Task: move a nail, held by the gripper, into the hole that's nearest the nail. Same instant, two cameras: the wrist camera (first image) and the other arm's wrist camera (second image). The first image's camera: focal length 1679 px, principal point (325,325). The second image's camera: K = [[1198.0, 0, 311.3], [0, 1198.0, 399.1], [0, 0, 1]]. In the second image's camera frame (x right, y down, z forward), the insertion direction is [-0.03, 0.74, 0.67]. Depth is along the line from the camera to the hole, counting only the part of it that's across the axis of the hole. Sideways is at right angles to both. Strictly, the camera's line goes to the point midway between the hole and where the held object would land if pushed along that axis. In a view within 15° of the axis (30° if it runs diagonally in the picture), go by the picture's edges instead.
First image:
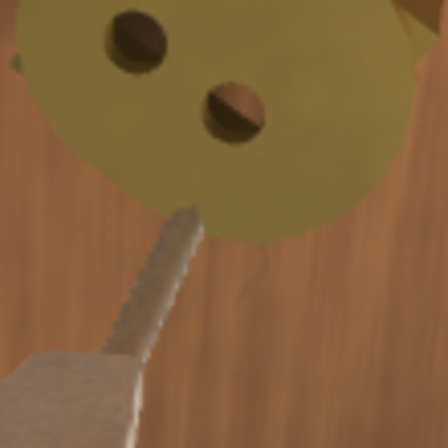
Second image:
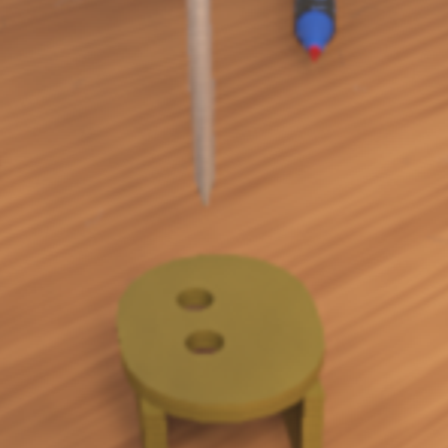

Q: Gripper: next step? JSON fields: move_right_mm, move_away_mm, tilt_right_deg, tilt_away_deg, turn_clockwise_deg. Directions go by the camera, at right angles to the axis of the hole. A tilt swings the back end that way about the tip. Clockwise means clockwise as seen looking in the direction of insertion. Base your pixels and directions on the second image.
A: {"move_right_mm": -0.7, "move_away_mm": 0.1, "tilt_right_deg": 0, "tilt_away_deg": 0, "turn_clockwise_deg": 0}
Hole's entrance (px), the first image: (232,113)
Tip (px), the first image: (193,206)
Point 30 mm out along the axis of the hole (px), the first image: (170,247)
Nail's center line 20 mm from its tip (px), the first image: (139,321)
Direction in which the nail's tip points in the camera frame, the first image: [0.10, -0.43, 0.90]
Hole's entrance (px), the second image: (204,342)
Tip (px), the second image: (205,205)
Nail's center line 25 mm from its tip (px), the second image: (199,23)
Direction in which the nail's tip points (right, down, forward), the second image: [-0.03, 0.75, 0.67]
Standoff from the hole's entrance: 23.2 mm
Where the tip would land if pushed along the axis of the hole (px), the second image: (209,342)
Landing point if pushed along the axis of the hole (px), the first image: (238,108)
